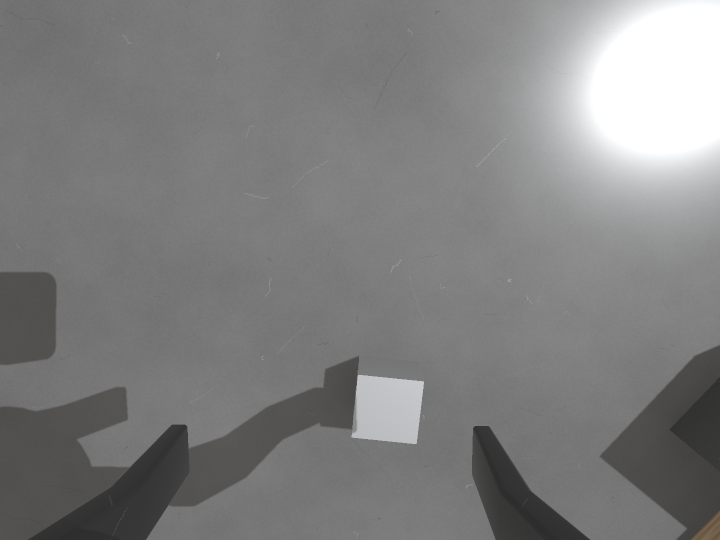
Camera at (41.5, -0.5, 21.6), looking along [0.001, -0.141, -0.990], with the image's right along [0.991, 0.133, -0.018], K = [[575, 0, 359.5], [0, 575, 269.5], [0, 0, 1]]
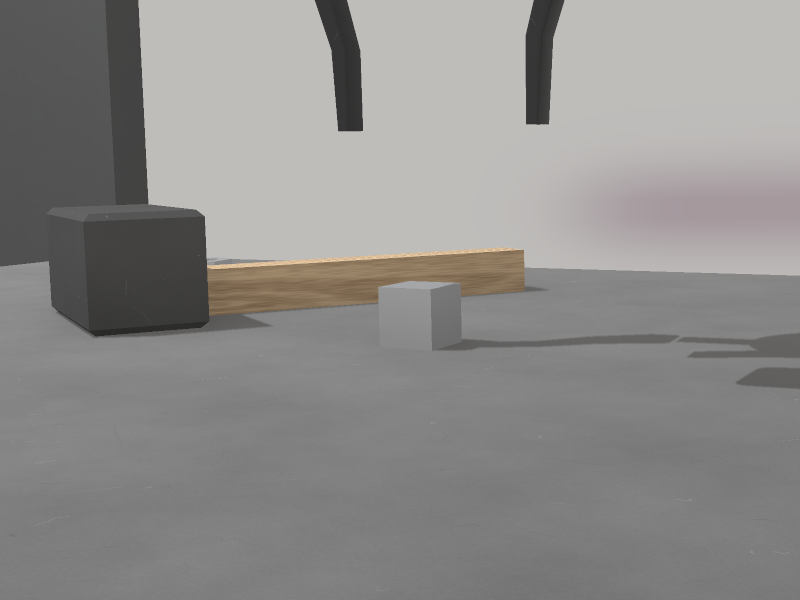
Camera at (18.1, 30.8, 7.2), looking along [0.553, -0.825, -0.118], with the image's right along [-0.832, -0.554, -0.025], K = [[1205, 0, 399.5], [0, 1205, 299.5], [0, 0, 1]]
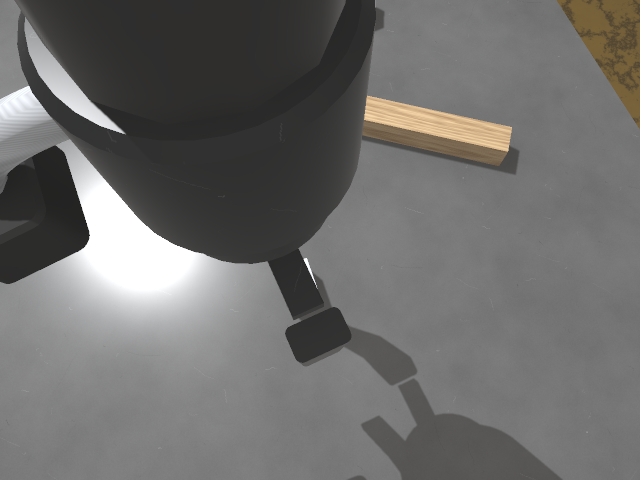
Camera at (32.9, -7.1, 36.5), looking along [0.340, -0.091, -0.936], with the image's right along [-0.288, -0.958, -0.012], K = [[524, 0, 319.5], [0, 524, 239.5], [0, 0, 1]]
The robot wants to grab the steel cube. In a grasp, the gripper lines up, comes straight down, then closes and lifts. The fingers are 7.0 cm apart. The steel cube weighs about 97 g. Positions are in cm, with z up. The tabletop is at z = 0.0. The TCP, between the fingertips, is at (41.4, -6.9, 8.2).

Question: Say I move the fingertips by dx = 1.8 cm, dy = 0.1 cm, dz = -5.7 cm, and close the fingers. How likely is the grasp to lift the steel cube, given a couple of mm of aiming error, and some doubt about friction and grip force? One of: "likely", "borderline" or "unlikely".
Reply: unlikely

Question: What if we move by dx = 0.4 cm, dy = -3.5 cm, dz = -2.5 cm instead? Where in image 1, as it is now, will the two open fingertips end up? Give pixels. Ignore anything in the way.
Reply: (217, 524) and (451, 526)

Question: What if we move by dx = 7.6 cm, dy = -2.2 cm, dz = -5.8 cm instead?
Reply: (448, 462) and (648, 463)
